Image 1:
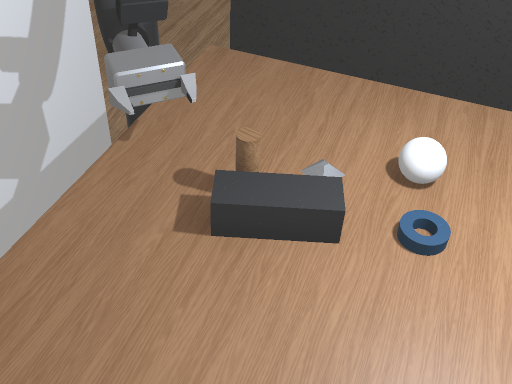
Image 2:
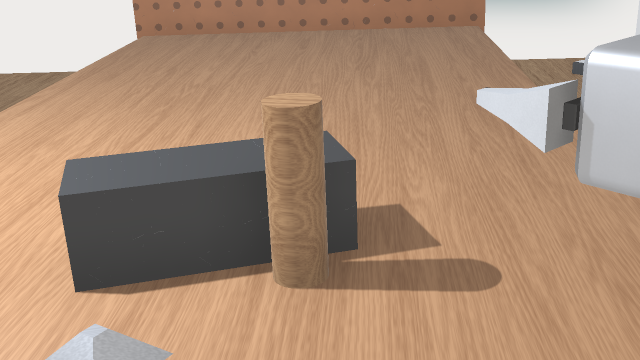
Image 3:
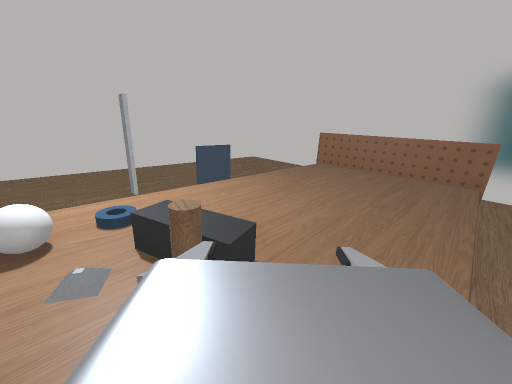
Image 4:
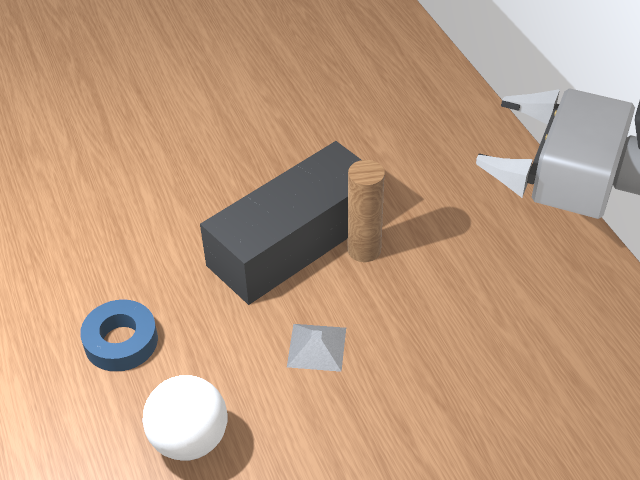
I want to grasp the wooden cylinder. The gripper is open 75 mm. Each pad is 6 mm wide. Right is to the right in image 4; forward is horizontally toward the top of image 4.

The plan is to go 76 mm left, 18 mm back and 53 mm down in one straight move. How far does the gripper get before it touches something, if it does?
All the way
